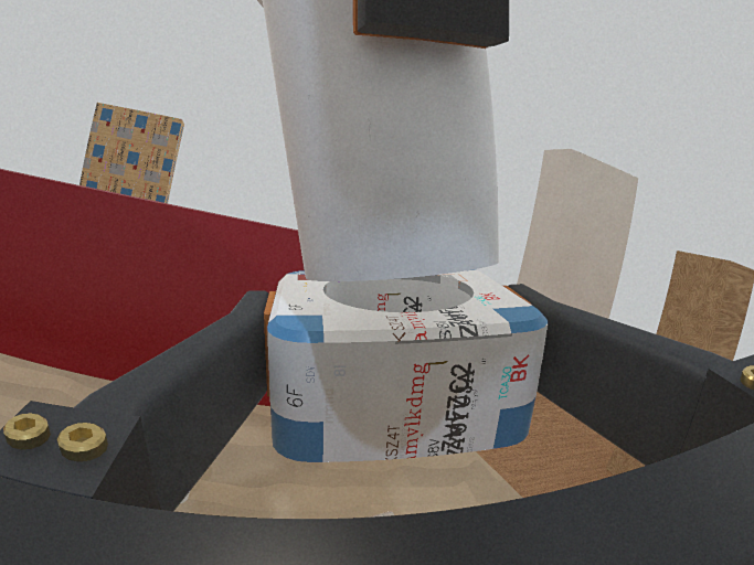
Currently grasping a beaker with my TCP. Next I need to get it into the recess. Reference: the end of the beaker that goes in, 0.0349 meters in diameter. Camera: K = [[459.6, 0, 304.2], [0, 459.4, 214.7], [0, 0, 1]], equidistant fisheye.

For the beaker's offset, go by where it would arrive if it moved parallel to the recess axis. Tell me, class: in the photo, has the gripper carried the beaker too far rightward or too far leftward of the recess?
It has carried it too far rightward.
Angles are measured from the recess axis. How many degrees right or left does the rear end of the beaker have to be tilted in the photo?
6° right.
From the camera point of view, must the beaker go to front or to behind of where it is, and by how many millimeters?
To behind, 30.7 mm
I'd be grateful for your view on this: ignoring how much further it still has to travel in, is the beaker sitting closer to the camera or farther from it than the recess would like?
closer
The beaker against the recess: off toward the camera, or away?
toward the camera
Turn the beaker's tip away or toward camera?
away
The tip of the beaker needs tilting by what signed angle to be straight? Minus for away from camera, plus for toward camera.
-9°
